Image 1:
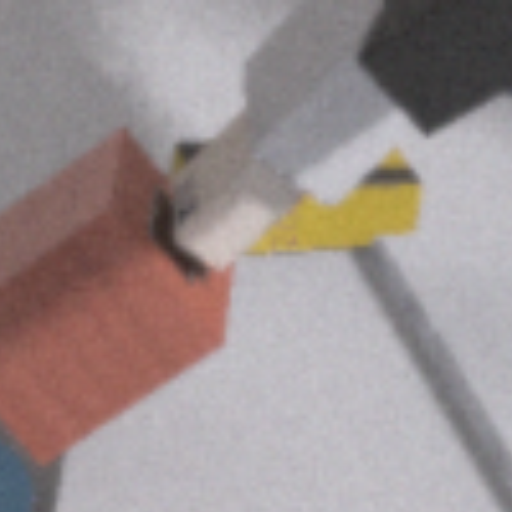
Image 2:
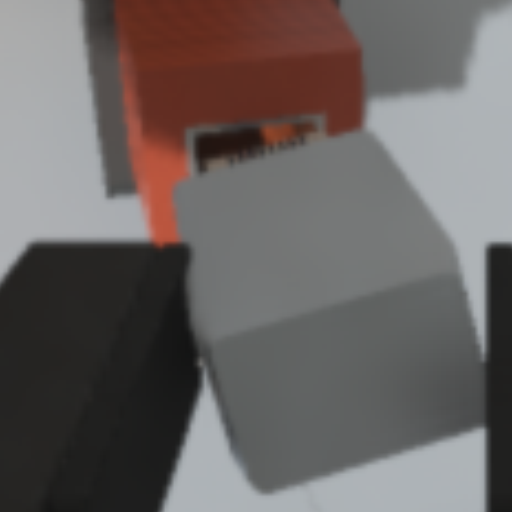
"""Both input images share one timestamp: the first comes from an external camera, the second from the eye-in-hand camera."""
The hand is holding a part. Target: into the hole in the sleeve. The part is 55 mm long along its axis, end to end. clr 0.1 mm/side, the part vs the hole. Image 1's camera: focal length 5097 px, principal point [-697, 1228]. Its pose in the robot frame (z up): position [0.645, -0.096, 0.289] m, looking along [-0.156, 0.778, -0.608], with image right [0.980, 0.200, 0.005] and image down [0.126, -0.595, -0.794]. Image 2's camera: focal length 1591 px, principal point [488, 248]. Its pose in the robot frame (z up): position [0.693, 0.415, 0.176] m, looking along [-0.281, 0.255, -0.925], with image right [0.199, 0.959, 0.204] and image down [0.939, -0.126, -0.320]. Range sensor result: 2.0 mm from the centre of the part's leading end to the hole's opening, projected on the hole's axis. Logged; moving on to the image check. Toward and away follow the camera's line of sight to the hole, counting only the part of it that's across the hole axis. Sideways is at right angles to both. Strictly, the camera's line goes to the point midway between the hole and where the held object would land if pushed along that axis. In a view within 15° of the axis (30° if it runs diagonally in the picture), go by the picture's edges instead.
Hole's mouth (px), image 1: [173, 234]
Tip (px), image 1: [195, 227]
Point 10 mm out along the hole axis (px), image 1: [246, 184]
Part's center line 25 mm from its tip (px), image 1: [347, 74]
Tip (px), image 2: [273, 177]
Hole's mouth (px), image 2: [257, 159]
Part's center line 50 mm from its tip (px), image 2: [346, 358]
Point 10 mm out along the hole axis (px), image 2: [275, 205]
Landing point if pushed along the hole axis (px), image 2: [270, 168]
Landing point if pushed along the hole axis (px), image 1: [180, 237]

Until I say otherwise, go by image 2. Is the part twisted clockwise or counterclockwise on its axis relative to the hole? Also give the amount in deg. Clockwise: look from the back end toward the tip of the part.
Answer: Counterclockwise, 11°

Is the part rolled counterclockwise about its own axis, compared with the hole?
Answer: Yes

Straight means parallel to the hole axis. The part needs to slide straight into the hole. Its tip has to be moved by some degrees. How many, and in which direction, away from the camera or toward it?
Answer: 12 degrees, toward the camera.

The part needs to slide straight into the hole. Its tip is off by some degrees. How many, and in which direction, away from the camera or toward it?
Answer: 12 degrees, away from the camera.

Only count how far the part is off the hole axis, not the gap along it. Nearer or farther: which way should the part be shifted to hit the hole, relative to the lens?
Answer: Nearer

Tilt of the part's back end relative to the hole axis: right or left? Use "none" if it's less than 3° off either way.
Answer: none
